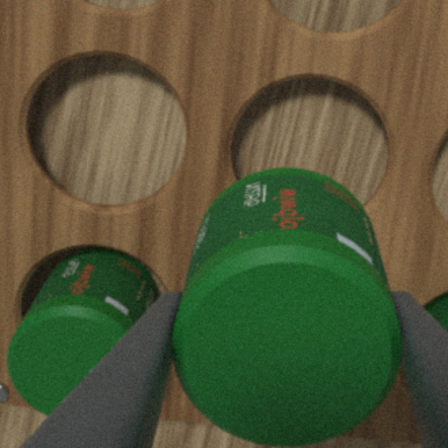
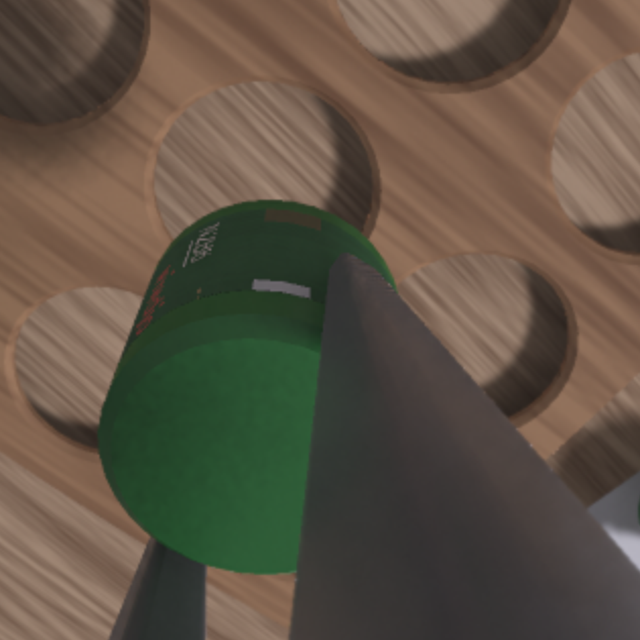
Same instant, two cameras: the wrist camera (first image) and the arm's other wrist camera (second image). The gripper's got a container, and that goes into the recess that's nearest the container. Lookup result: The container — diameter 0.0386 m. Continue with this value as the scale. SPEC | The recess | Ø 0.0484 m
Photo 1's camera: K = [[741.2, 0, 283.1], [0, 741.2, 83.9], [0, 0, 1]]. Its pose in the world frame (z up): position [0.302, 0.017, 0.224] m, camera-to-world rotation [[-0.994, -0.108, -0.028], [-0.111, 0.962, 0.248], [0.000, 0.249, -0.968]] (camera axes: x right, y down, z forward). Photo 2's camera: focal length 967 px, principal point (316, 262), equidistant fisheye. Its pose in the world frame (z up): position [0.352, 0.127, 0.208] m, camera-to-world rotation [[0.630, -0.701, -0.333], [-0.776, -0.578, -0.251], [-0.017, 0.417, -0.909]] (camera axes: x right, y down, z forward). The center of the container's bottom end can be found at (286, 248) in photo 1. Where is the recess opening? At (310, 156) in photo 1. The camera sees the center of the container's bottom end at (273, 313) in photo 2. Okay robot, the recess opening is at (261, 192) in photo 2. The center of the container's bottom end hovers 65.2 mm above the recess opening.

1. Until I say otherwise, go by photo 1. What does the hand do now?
Shift the container 0.73 cm to the right. Then push it straight in.
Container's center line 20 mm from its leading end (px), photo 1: (286, 296)
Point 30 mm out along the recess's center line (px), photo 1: (314, 195)
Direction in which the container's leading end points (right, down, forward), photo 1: [0.00, -0.25, 0.97]
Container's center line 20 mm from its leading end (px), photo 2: (265, 382)
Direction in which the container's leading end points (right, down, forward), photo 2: [0.02, -0.42, 0.91]
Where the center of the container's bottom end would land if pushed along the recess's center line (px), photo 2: (291, 171)
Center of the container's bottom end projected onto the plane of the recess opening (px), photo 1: (285, 147)
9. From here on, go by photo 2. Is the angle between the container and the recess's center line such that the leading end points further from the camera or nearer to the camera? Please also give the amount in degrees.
0°
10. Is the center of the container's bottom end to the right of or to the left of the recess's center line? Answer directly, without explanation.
Right
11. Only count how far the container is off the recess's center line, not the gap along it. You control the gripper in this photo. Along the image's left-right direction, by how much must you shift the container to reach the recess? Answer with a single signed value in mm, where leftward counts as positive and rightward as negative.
+5.6 mm
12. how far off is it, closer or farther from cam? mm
closer, 5.8 mm
